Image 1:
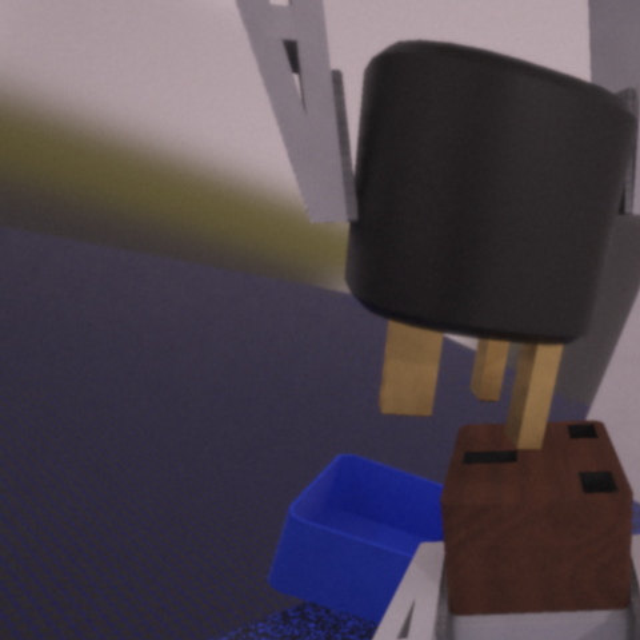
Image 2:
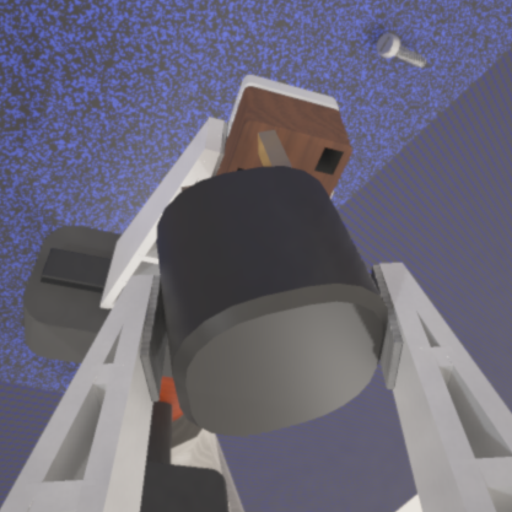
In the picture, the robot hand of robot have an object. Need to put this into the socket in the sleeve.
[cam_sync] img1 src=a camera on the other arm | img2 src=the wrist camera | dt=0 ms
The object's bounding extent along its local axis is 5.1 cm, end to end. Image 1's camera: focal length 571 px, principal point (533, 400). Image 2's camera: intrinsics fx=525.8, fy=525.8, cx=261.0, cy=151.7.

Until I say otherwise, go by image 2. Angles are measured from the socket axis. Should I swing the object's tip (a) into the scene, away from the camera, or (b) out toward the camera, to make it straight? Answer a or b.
a

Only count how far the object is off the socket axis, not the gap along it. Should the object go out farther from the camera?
Yes

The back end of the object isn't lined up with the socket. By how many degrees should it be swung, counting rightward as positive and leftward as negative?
-11.7°

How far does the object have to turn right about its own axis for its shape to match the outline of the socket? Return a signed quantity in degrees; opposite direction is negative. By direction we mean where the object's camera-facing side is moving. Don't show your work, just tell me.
19.5
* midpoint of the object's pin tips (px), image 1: (448, 415)
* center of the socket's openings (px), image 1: (533, 455)
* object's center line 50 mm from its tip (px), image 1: (499, 94)
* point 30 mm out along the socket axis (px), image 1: (529, 277)
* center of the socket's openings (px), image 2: (279, 186)
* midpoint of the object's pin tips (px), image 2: (228, 183)
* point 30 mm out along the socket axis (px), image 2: (288, 270)
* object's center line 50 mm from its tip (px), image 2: (285, 371)
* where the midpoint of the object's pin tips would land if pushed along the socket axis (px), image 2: (229, 166)
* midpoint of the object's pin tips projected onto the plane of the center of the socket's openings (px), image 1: (451, 453)
